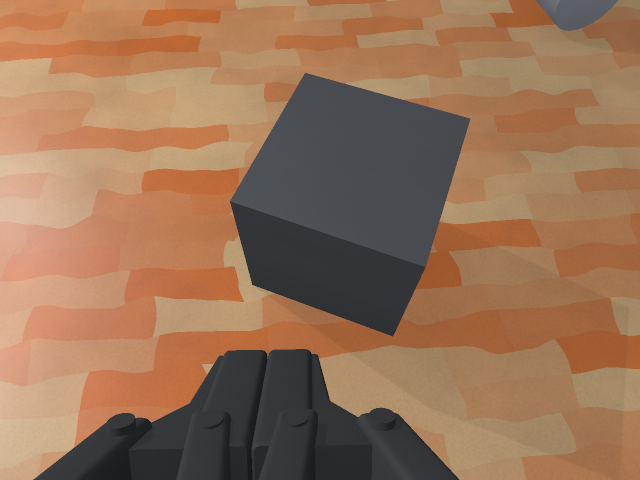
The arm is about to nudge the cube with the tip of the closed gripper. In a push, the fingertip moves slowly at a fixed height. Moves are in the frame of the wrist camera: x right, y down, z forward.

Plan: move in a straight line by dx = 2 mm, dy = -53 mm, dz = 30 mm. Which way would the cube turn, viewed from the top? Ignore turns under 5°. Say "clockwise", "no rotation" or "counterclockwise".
clockwise

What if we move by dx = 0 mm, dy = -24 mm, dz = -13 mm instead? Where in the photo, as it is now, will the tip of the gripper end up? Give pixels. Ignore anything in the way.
(262, 288)

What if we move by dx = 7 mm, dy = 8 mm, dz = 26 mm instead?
(303, 381)

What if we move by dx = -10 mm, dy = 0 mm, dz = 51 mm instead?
(254, 336)

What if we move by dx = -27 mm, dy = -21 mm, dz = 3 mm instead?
(161, 292)
